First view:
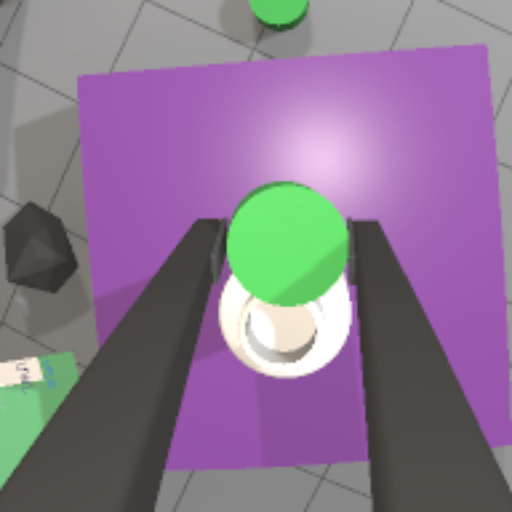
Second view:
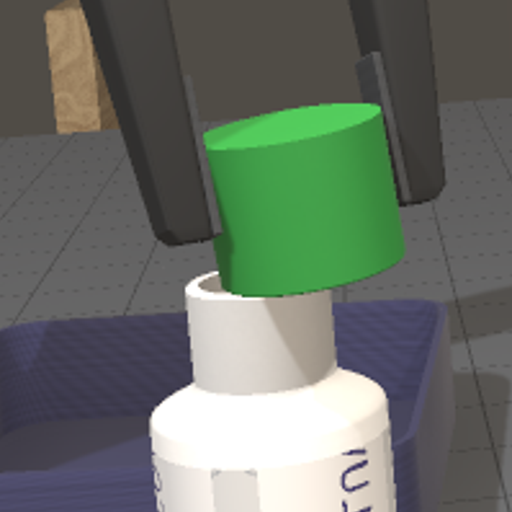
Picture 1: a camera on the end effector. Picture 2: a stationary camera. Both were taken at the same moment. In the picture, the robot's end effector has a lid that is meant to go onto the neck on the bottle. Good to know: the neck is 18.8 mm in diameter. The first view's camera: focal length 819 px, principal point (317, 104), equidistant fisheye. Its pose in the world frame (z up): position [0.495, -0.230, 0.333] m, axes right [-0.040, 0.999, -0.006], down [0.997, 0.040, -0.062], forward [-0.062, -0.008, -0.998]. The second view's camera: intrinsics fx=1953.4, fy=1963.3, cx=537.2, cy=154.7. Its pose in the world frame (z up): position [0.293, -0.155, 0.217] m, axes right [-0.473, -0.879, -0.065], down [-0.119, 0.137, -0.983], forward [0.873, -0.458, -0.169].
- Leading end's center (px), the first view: (283, 235)
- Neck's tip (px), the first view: (281, 330)
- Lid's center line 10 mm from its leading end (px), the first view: (285, 241)
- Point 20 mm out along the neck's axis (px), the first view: (275, 352)
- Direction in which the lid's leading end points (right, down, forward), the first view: [-0.09, 0.05, 0.99]
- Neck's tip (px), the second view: (257, 279)
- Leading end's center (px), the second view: (314, 269)
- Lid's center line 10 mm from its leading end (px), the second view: (299, 189)
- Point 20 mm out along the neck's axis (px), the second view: (243, 128)
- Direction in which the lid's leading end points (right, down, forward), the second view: [0.16, 0.97, 0.20]
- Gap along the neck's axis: 0.0051 m
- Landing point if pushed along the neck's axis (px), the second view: (317, 309)
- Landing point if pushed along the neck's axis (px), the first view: (284, 233)
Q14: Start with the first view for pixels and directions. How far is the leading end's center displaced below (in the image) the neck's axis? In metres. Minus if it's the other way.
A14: -0.0212
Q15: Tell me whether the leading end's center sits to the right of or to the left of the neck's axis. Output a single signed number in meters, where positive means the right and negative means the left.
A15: 0.0008
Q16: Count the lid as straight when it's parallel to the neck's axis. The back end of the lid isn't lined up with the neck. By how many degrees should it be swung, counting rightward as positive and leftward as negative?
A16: -5.5°
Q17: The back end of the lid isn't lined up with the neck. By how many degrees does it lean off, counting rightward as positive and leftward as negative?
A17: +5.5°
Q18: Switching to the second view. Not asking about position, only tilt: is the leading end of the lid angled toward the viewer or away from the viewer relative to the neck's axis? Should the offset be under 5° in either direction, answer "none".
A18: none
